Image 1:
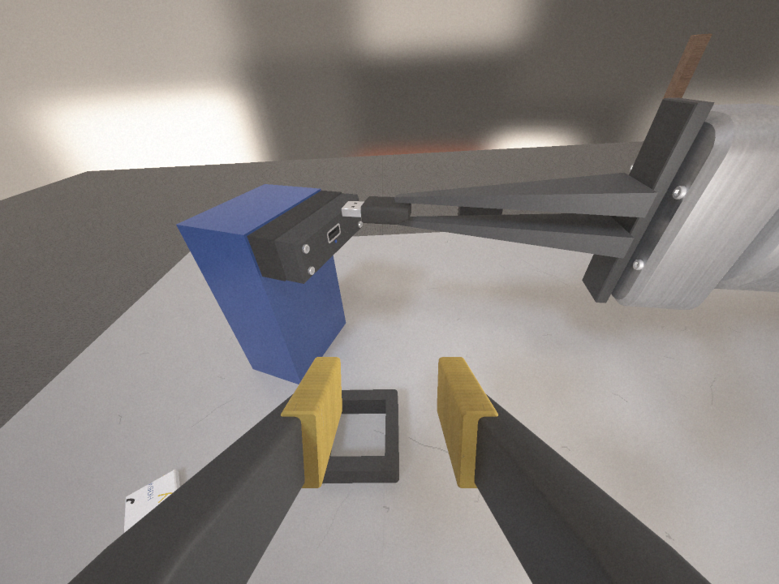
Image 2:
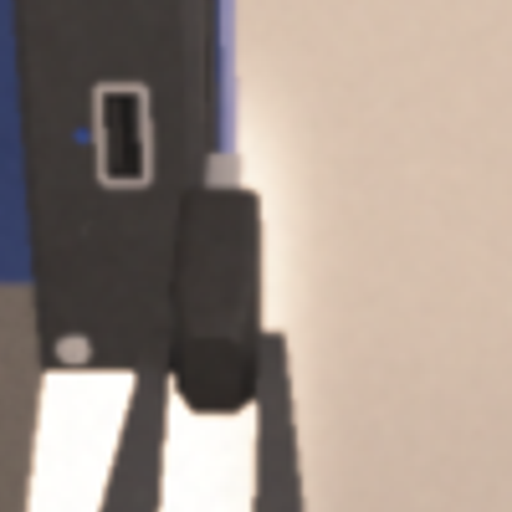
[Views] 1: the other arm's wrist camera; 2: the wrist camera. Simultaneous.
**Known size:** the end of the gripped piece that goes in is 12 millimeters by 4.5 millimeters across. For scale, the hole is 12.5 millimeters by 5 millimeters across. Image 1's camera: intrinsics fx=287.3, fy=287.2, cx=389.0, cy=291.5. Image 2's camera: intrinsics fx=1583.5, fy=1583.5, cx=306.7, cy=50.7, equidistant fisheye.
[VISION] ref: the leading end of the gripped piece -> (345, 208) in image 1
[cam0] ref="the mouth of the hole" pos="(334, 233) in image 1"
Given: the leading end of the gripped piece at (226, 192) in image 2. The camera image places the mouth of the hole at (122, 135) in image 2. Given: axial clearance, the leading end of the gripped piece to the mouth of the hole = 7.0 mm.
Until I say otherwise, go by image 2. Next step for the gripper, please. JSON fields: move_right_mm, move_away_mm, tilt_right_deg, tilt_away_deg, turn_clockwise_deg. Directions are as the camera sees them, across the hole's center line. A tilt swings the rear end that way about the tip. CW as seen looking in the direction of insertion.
{"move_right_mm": -14.6, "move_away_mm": -2.1, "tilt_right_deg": -2, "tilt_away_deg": -8, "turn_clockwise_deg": 0}
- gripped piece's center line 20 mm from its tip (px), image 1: (379, 209)
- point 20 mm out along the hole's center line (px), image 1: (364, 237)
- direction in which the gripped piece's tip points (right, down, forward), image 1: [-0.97, -0.10, 0.20]
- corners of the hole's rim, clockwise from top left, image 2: (101, 91), (140, 91), (143, 179), (106, 178)
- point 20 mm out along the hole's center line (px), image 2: (105, 201)
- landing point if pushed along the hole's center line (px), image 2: (229, 169)
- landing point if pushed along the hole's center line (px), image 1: (334, 207)
